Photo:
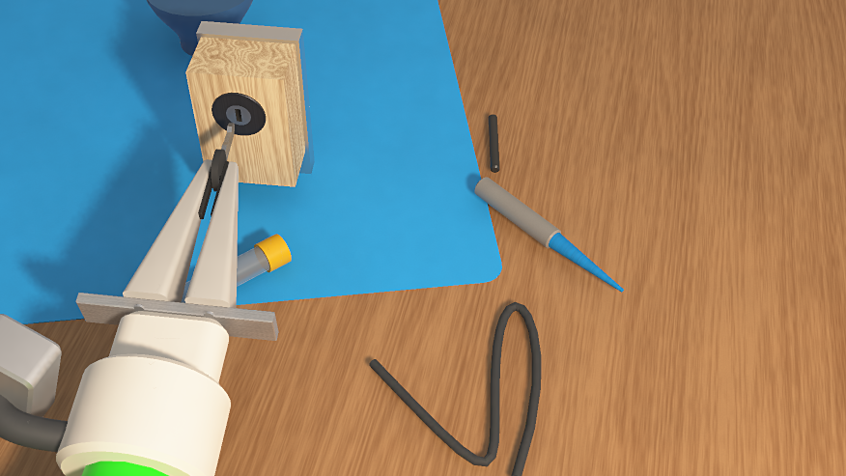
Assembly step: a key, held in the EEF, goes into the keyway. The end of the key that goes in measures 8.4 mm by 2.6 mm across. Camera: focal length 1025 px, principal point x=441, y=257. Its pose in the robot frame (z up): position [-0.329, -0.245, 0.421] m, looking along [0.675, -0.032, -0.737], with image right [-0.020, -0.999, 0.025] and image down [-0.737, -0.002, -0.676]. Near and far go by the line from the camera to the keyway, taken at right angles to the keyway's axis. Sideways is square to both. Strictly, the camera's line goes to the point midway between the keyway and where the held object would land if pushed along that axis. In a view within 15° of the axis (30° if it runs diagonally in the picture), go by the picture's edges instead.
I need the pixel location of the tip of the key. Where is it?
x=232, y=124
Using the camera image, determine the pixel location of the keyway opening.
x=238, y=115
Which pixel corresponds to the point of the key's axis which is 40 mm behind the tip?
x=218, y=172
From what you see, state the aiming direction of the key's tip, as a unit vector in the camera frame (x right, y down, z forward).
[0.04, -0.73, 0.69]
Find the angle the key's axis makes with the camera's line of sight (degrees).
41°
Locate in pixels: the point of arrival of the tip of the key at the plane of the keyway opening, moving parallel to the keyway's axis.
x=237, y=110
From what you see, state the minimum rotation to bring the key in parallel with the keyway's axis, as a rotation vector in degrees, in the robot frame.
[0, -1, -3]
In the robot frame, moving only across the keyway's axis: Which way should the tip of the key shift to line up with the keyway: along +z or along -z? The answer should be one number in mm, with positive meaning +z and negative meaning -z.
-3.2
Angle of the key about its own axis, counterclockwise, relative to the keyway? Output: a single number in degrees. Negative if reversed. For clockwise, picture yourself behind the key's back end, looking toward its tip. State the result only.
-1
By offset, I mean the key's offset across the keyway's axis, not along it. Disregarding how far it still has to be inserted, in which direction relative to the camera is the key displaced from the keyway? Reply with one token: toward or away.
toward
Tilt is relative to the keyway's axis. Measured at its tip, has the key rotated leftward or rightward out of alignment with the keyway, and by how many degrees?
Leftward, 3°
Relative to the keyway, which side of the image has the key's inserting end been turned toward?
Left
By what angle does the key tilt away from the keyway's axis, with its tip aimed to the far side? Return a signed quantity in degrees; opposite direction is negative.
2
